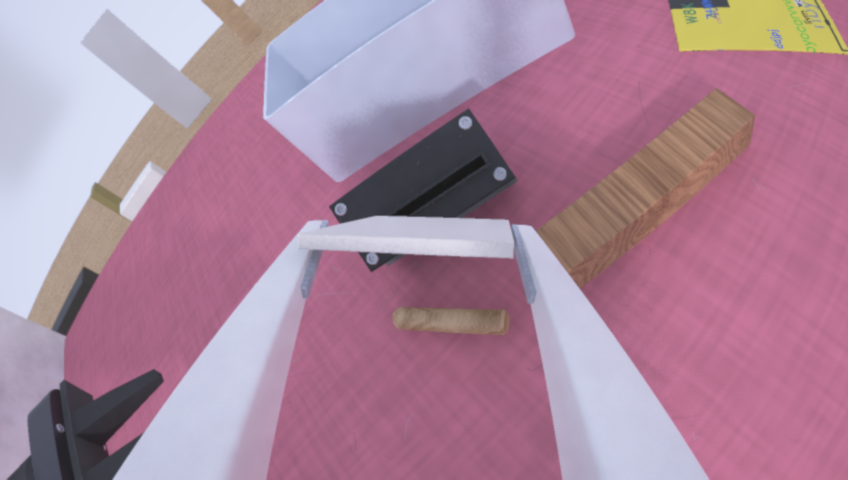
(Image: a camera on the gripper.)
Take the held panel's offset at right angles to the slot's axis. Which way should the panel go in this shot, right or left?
It should go left.

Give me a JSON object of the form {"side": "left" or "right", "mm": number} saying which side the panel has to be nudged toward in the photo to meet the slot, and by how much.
{"side": "left", "mm": 6.4}

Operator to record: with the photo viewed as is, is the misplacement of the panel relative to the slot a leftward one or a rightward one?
Rightward

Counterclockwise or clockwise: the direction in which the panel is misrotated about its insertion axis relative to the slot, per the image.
clockwise

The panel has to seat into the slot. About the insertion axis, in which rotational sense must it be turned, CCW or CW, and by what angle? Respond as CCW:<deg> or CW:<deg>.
CCW:35

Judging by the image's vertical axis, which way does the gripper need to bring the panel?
Up

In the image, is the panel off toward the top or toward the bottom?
Bottom
